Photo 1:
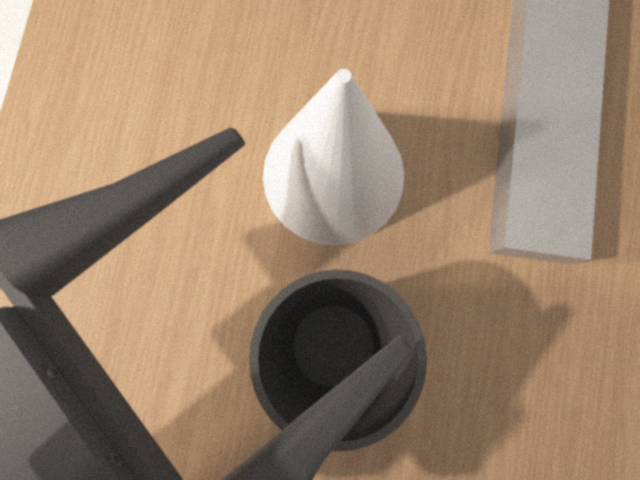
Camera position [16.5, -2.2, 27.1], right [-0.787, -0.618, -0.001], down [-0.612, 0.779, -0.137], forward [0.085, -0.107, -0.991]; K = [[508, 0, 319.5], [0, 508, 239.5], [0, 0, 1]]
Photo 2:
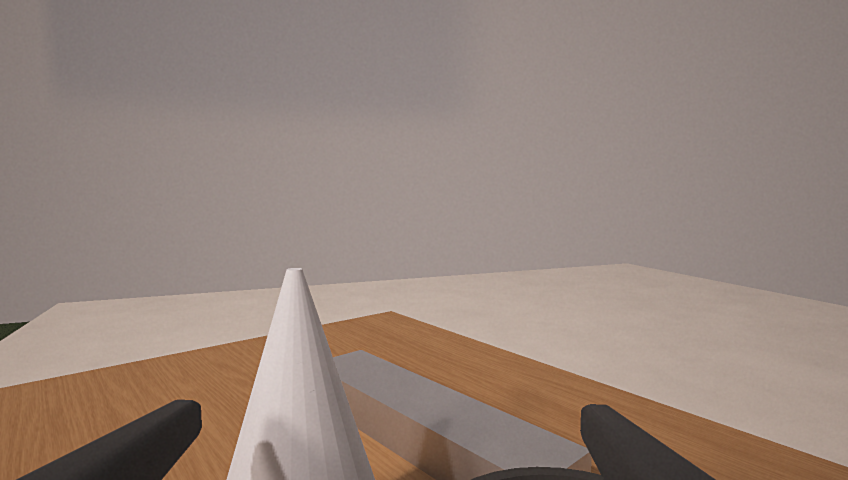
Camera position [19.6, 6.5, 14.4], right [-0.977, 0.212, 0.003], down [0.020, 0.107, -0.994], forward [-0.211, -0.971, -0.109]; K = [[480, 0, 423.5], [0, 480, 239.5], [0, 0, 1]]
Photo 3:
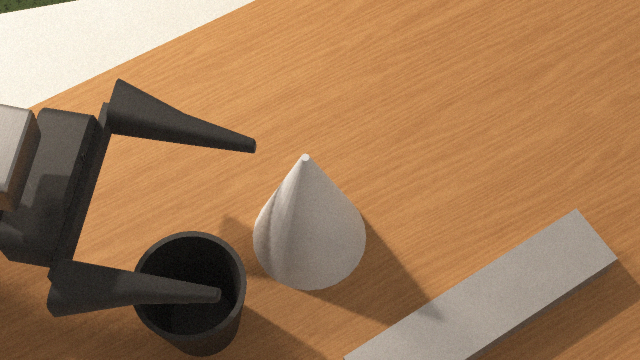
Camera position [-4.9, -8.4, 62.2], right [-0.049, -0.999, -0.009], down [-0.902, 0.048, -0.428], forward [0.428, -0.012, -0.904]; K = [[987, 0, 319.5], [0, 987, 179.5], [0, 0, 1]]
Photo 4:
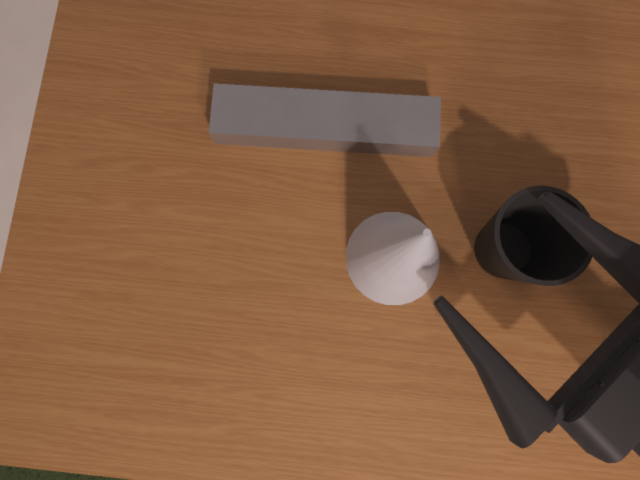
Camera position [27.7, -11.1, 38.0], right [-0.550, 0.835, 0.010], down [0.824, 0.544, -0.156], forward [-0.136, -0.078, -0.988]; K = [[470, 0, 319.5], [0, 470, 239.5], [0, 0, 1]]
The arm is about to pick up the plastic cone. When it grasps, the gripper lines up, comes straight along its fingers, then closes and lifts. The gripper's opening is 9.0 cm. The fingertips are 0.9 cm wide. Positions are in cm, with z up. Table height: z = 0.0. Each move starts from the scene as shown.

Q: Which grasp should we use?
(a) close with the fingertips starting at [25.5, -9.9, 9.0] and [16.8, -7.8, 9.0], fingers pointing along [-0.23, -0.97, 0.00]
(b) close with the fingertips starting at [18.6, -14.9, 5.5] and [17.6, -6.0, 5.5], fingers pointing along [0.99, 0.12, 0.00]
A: (a)

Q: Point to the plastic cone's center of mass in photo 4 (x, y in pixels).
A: [399, 252]
